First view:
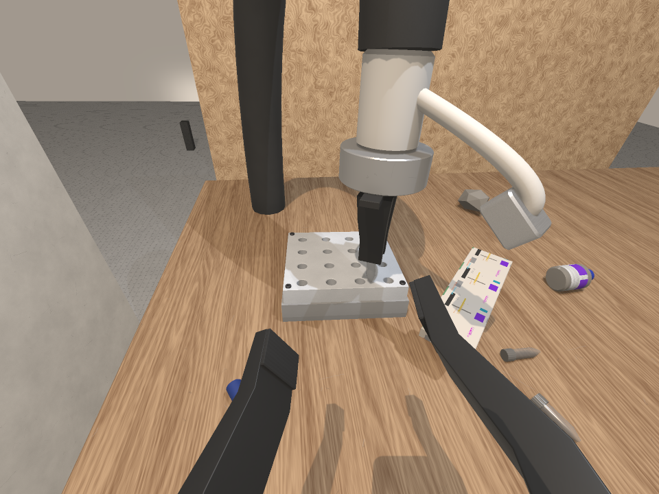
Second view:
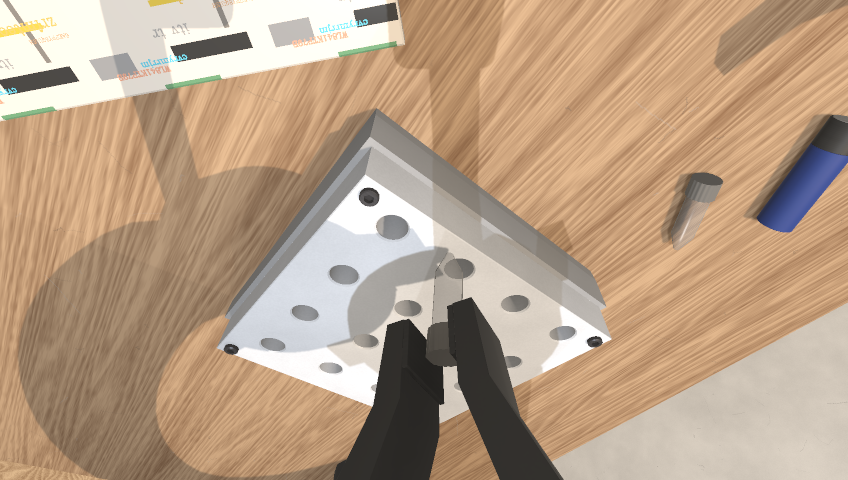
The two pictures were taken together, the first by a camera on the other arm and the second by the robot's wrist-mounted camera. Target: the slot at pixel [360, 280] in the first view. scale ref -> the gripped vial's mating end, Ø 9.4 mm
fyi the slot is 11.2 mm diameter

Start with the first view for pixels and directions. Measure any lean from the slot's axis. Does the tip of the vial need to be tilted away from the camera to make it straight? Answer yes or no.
yes
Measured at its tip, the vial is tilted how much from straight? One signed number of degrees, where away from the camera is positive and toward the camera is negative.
-7°
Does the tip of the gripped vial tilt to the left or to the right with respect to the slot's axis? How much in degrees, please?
right, 4°
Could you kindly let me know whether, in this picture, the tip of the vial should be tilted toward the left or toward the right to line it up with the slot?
The tip should be tilted toward the left.
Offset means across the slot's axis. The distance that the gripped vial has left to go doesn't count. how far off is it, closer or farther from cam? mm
closer, 3.2 mm
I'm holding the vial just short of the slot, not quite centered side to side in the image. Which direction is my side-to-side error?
Rightward.
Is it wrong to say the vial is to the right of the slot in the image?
No
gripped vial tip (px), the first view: [370, 281]
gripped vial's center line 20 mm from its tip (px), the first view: [371, 265]
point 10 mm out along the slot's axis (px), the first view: [360, 273]
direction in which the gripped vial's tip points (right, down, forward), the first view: [0.02, 0.91, 0.42]
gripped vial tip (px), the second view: [449, 254]
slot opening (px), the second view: [458, 270]
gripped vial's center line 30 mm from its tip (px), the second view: [446, 330]
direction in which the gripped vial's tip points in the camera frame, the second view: [0.07, -0.75, 0.66]
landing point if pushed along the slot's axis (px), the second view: [449, 249]
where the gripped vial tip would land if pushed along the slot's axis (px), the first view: [370, 283]
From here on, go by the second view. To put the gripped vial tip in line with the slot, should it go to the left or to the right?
right
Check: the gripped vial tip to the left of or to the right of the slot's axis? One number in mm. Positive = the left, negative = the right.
3.1
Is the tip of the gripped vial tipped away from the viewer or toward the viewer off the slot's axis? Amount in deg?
toward, 7°
